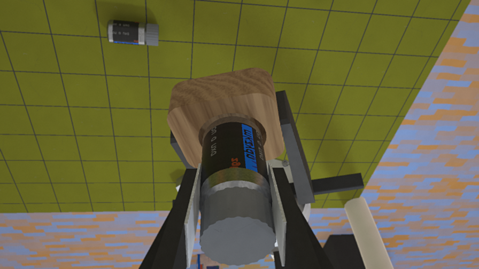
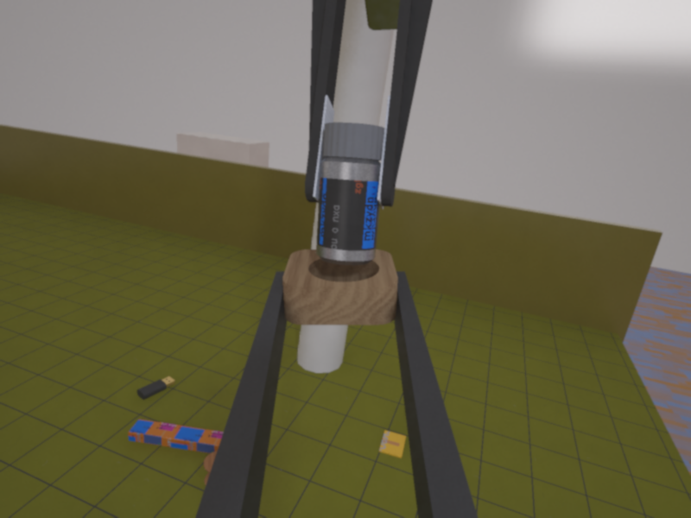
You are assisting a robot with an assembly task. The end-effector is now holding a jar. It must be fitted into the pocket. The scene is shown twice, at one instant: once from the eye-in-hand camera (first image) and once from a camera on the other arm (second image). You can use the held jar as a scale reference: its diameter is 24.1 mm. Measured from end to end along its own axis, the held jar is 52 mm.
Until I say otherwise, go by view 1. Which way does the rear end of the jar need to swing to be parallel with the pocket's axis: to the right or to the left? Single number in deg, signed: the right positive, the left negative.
-1.8
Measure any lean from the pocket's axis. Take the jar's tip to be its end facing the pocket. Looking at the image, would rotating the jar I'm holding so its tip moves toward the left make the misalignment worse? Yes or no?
Yes
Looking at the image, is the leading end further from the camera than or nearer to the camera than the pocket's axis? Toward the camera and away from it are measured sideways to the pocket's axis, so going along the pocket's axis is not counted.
nearer
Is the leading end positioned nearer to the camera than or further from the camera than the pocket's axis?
nearer
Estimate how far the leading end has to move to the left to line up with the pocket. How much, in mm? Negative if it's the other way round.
-0.1
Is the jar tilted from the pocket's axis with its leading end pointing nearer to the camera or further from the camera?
further
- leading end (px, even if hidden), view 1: x=232, y=138
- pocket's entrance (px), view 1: x=232, y=137
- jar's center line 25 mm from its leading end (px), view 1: x=234, y=179
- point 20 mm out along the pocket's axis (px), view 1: x=232, y=175
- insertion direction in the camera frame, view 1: [-0.02, -0.72, 0.69]
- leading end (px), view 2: x=345, y=259
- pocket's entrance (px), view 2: x=343, y=267
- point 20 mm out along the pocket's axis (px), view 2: x=343, y=219
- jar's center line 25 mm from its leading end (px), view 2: x=349, y=198
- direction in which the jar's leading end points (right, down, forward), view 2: [-0.07, 0.98, 0.20]
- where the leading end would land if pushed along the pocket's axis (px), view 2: x=345, y=265
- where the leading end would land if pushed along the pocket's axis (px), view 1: x=232, y=133
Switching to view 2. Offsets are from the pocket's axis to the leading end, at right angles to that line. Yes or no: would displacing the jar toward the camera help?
Yes
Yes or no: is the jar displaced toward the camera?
No
